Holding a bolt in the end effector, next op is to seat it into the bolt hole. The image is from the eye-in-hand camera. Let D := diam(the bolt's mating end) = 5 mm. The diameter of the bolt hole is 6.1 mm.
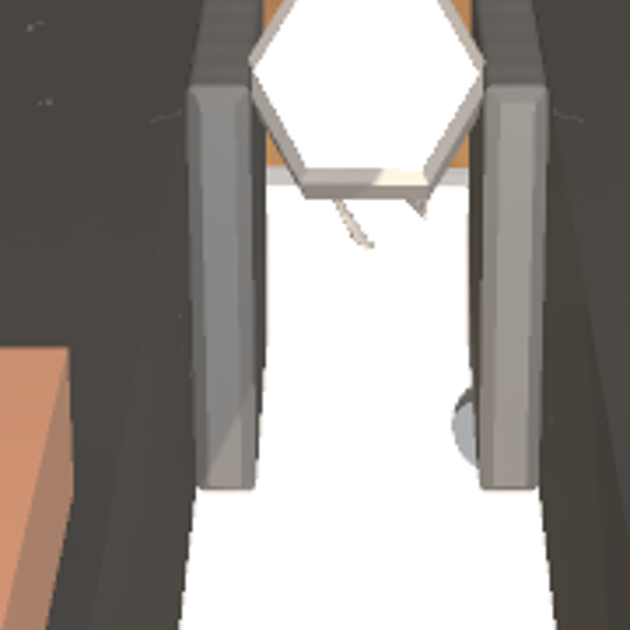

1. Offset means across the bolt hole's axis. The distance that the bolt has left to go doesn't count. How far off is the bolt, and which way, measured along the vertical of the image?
8.4 mm toward the top

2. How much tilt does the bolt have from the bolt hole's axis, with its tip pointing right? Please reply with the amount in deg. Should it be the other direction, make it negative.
1
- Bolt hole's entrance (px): (502, 425)
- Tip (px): (377, 201)
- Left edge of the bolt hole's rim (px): (451, 425)
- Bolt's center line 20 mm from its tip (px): (371, 137)
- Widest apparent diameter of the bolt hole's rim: 102 px
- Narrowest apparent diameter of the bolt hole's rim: 100 px
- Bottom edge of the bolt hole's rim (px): (503, 476)
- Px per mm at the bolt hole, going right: 16.6
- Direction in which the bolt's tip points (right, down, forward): [0.01, 0.16, 0.99]

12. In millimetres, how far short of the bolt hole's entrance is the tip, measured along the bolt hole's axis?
Hard to tell when looking along the axis: probably 32 to 50 mm. A look from the side would help.
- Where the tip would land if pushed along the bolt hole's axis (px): (376, 285)
